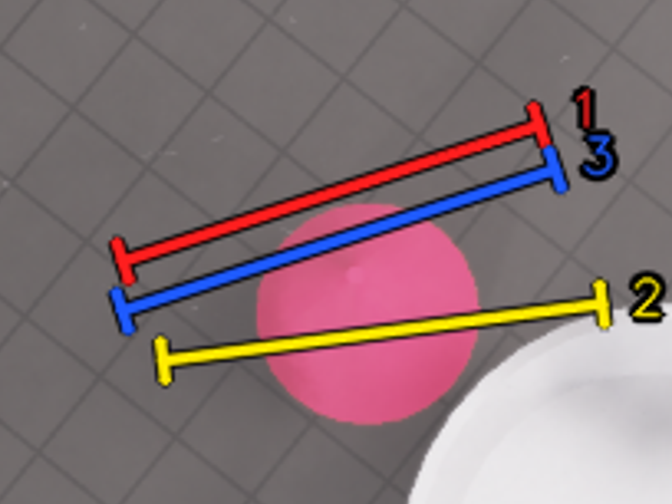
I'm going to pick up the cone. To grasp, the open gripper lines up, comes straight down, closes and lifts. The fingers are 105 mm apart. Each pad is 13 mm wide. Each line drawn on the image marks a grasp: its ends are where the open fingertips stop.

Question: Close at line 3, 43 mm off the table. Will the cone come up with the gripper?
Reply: No
